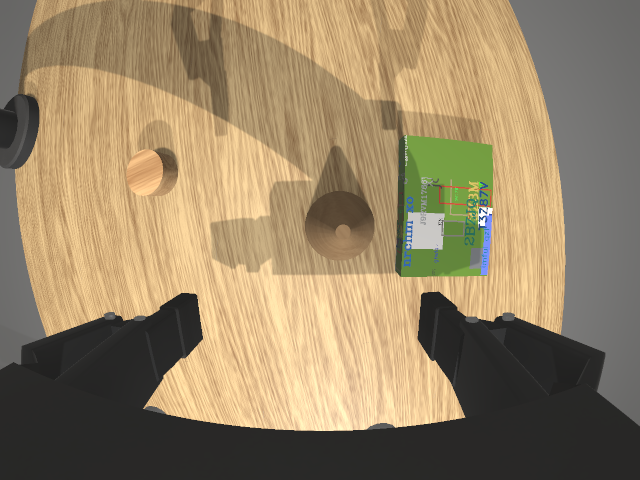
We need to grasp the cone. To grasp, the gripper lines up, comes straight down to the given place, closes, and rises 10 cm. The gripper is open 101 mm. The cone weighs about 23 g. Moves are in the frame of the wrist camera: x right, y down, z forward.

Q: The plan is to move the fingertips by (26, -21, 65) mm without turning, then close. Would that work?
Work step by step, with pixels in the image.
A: Open fingertips: (274, 263) and (425, 261)
Their height above the table: 28 mm
Way in: clear.
The fingers overlap it by 2 mm from their tips.
They only catch its edge, so the first finger pushes it aside.
Answer: No.

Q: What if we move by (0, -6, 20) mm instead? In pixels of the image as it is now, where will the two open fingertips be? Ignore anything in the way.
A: (213, 297) and (407, 296)

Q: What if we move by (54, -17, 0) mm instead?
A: (314, 284) and (516, 275)

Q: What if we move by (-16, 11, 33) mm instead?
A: (198, 320) and (372, 323)

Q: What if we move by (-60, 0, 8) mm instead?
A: (113, 304) and (287, 315)

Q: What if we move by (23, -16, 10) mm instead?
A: (250, 283) and (457, 278)

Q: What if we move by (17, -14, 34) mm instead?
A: (250, 280) and (429, 277)

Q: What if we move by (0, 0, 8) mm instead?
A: (206, 313) and (413, 313)
